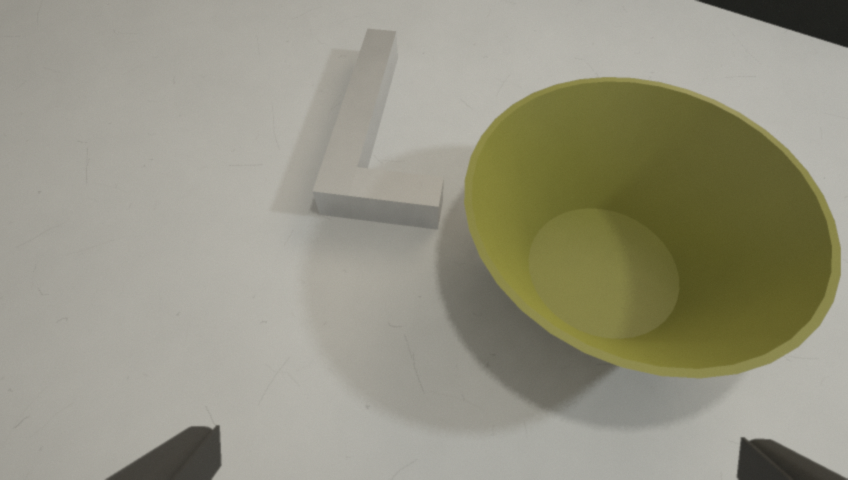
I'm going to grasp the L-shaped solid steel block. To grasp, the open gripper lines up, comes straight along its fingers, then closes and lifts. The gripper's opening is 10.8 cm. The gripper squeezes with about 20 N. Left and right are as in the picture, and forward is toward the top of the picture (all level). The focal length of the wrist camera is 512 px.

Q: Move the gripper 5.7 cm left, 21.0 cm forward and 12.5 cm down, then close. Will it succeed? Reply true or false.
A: true
